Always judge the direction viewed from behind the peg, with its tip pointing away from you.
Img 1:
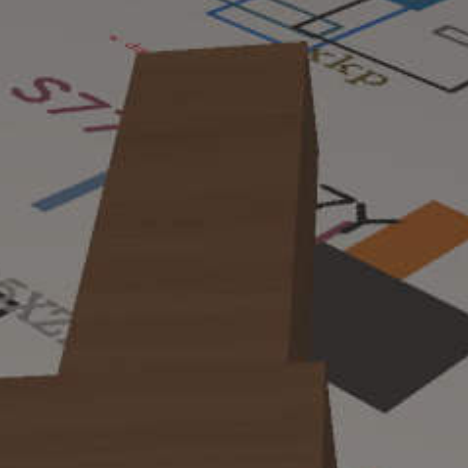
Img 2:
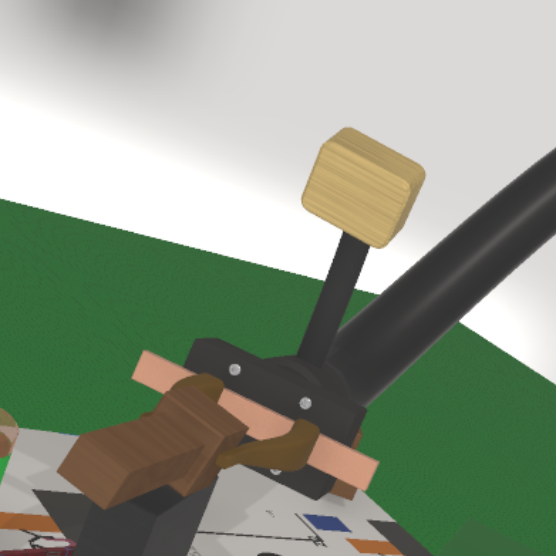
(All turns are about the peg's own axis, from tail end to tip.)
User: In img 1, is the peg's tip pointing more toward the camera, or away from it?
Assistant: Away
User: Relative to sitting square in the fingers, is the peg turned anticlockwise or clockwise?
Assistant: Anticlockwise
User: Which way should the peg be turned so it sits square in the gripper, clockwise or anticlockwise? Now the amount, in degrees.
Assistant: Clockwise, 11.0°
